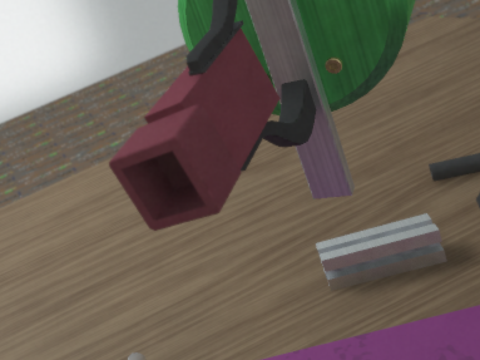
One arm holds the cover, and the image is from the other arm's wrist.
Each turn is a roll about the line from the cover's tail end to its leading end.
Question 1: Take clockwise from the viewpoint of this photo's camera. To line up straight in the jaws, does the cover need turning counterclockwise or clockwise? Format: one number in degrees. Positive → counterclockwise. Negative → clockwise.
-10

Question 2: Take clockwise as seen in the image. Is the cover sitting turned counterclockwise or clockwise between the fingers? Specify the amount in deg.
counterclockwise, 10°

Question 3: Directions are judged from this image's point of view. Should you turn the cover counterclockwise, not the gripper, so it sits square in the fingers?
no
